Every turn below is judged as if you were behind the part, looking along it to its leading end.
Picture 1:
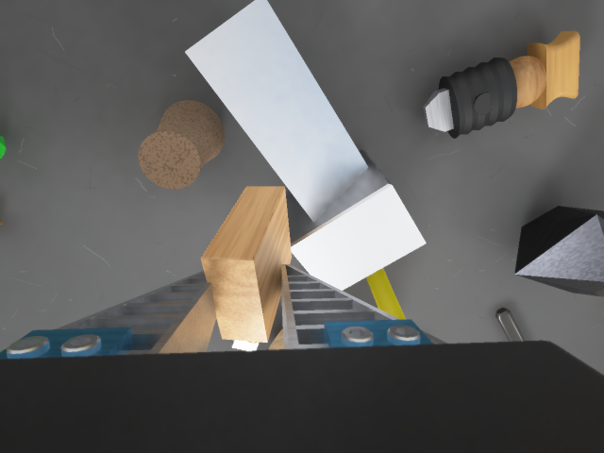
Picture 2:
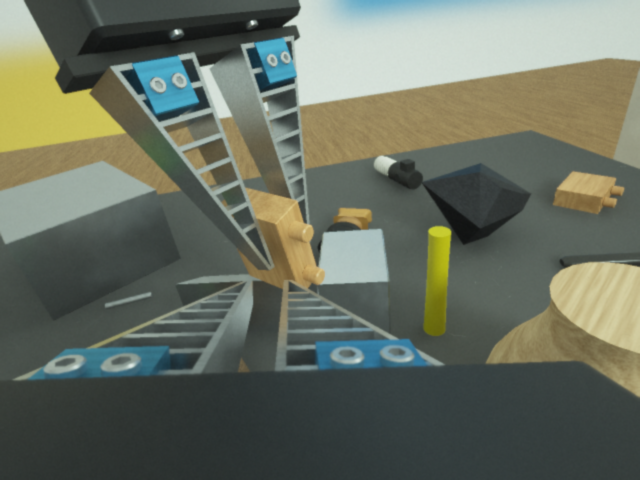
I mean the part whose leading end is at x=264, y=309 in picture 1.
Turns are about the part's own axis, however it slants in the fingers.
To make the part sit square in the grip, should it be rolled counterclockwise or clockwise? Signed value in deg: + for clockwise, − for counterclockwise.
-12.4

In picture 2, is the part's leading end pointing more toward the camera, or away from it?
toward

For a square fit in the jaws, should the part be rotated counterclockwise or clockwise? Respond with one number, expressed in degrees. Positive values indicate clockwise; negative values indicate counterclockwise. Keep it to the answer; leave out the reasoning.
-12.4

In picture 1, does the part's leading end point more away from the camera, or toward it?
away
